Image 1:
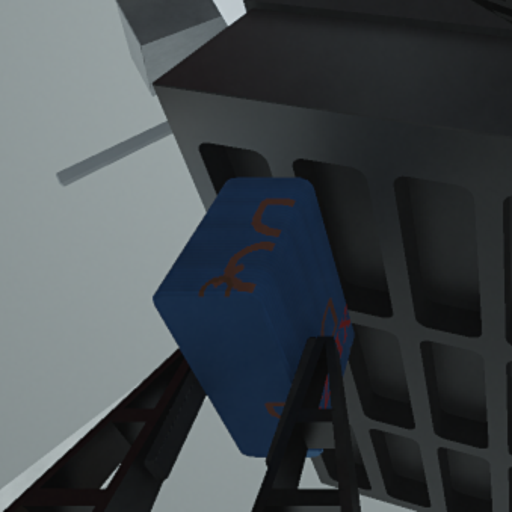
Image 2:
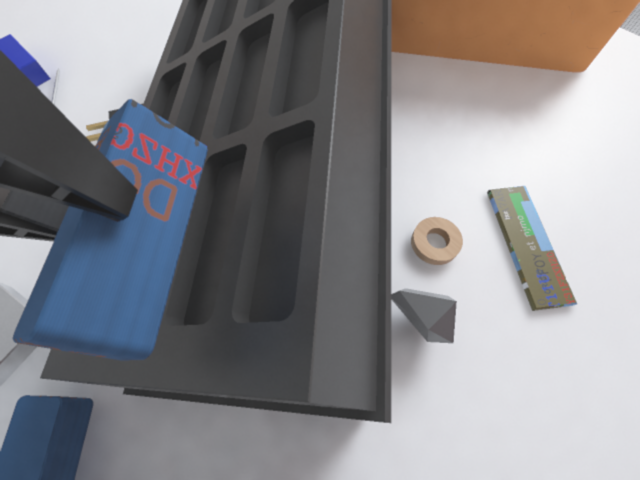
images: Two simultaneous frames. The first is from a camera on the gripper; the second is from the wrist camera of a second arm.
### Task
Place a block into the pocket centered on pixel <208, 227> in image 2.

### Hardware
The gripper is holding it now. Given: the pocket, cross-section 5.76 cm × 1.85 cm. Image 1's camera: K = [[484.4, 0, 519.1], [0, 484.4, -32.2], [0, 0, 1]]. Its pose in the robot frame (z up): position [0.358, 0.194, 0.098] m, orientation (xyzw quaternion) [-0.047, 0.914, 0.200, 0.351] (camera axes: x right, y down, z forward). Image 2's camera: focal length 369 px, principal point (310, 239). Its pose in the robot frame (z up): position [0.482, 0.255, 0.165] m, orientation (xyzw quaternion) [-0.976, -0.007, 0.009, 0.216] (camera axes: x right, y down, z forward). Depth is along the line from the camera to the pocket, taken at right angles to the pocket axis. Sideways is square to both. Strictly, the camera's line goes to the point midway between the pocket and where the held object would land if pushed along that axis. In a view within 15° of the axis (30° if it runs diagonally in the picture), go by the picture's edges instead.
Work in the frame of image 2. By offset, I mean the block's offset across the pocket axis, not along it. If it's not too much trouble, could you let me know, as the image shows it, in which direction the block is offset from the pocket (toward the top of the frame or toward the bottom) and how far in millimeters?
Toward the bottom of the frame, 9.3 mm
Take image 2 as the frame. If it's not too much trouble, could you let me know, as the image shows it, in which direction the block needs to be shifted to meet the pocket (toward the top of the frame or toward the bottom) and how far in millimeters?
Toward the top of the frame, 9.3 mm
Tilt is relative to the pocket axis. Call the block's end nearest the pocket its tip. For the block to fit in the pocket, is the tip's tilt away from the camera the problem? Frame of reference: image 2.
No
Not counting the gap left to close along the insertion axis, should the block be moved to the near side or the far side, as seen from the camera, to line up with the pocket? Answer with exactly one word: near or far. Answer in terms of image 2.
far
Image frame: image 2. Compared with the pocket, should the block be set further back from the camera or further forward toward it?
Further back
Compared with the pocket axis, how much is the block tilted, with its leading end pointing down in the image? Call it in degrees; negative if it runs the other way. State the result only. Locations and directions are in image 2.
-5
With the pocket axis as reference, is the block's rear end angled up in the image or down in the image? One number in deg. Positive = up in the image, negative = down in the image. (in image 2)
-5
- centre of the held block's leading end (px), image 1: (298, 266)
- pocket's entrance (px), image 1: (346, 246)
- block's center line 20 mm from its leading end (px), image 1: (252, 378)
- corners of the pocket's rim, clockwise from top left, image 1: (289, 156), (365, 169), (394, 320), (332, 306)
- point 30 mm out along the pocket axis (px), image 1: (268, 391)
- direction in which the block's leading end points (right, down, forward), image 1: [0.00, -0.45, 0.89]
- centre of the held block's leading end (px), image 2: (167, 244)
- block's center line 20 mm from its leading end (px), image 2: (82, 210)
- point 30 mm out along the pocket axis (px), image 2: (115, 172)
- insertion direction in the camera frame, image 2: [0.51, 0.40, 0.76]
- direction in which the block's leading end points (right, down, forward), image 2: [0.67, 0.38, 0.64]
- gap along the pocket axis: 0.0131 m
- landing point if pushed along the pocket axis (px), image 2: (205, 263)
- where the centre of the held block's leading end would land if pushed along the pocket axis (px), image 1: (330, 213)
